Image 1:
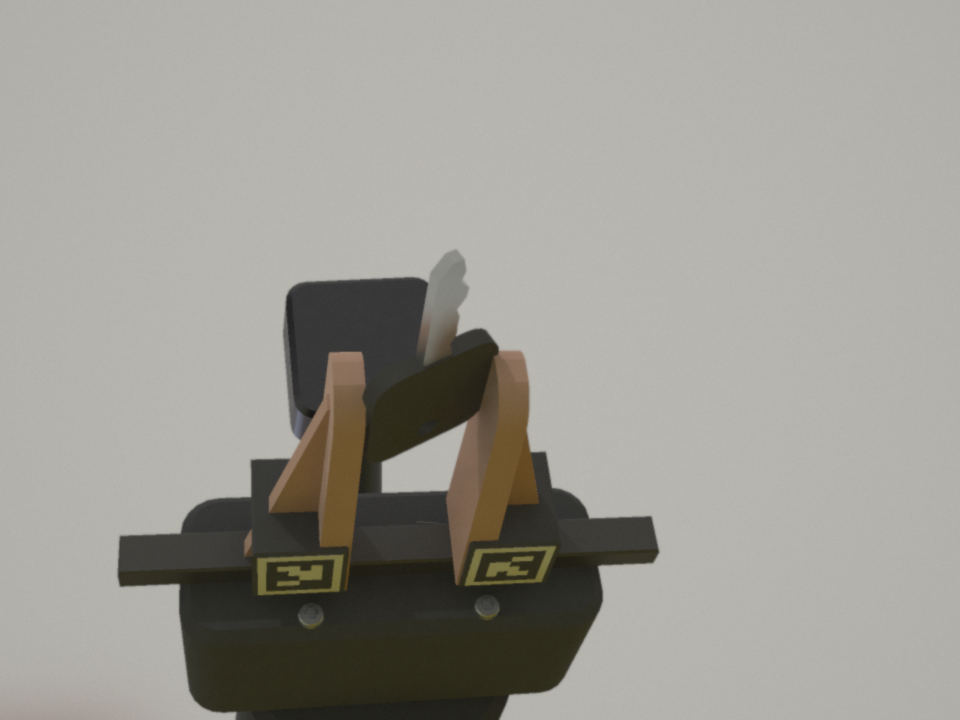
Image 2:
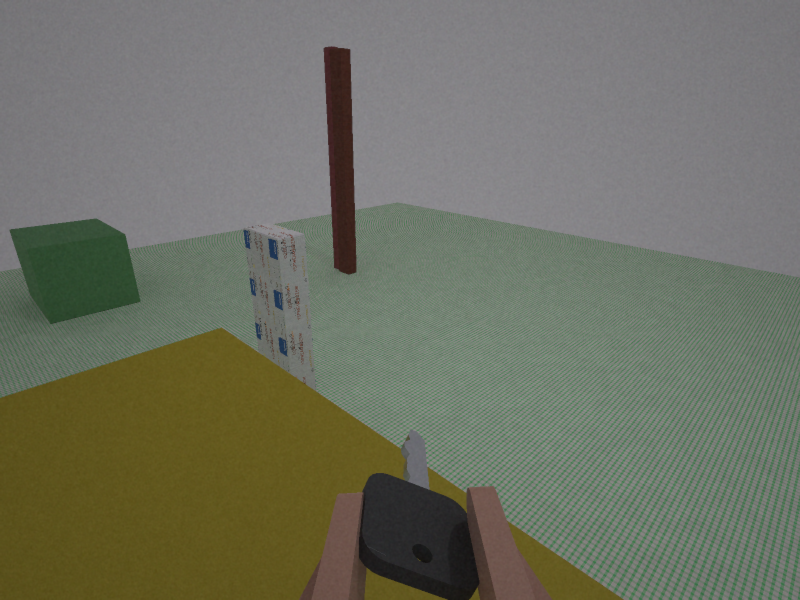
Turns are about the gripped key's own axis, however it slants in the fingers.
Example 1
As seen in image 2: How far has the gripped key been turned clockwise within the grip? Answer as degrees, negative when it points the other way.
27
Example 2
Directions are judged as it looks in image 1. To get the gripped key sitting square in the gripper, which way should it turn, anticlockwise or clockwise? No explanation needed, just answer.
Clockwise
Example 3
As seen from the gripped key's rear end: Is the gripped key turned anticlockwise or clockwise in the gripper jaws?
Clockwise
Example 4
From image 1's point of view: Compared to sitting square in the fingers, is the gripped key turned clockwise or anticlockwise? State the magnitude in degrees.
27° anticlockwise
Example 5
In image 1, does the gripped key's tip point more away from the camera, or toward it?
Toward
